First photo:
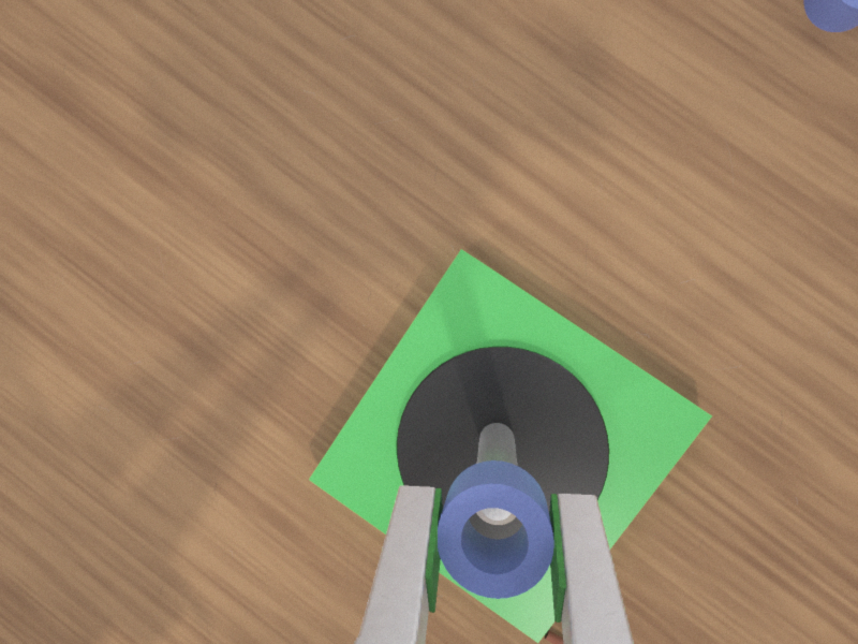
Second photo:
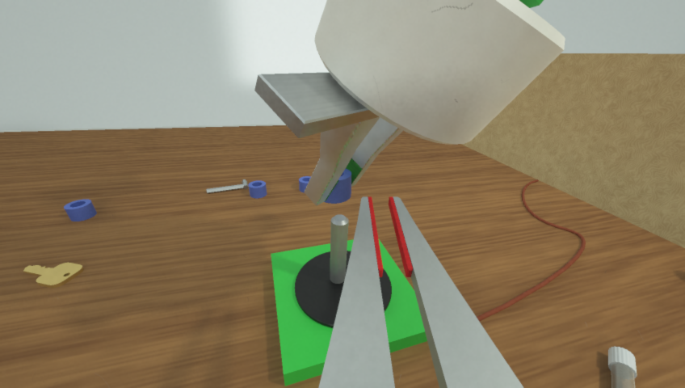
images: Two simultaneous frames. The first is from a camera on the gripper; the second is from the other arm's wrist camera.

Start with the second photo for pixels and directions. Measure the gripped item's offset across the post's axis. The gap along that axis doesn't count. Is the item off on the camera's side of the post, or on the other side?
the other side
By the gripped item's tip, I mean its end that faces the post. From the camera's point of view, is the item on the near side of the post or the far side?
The far side.
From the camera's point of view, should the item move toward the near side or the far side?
Toward the near side.
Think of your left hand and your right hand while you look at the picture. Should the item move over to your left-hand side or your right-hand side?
It should move over to the right-hand side.
